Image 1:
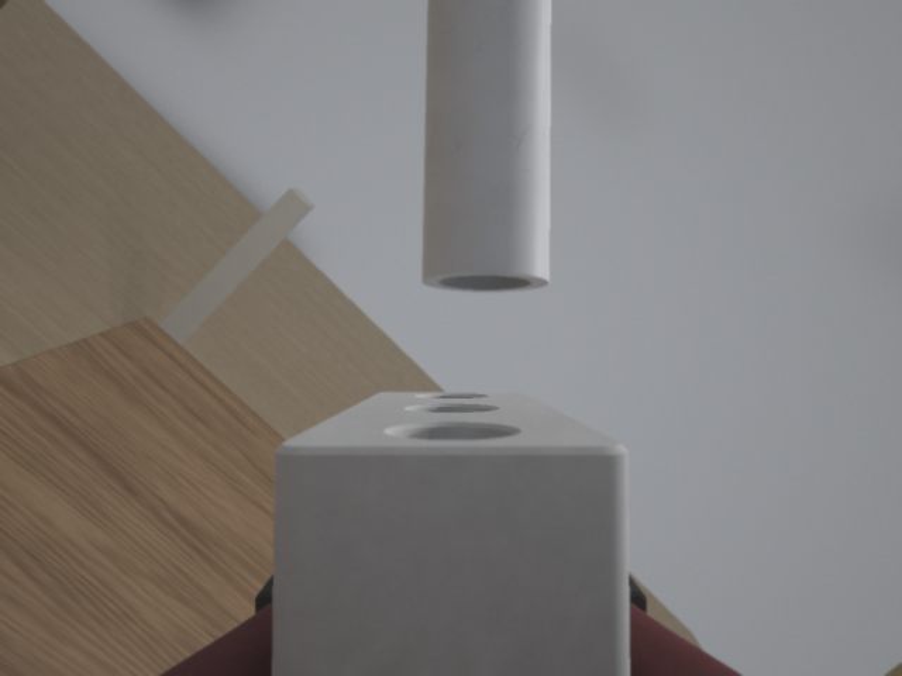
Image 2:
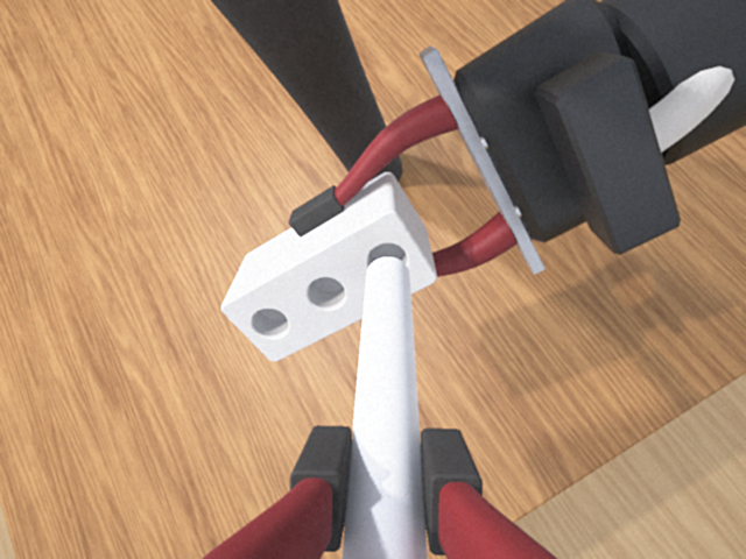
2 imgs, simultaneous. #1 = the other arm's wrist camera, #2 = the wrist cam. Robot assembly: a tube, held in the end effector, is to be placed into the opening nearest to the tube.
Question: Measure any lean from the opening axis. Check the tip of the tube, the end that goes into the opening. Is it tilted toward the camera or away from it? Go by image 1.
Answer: Toward the camera

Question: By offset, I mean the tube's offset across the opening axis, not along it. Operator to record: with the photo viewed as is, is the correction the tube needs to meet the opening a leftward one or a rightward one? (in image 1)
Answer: Leftward

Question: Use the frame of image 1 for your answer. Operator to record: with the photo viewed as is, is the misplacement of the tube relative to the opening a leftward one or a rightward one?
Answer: Rightward

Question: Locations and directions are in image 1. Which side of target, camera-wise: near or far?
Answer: Near.
